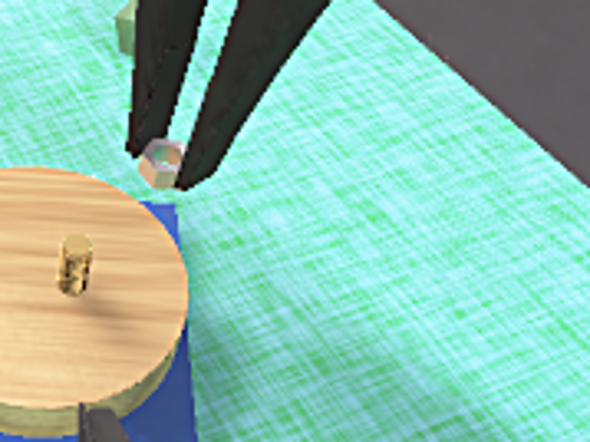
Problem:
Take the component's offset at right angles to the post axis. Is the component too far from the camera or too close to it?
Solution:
Too far from the camera, by 36.0 mm.
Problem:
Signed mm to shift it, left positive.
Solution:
23.4 mm
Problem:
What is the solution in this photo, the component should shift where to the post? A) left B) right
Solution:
A
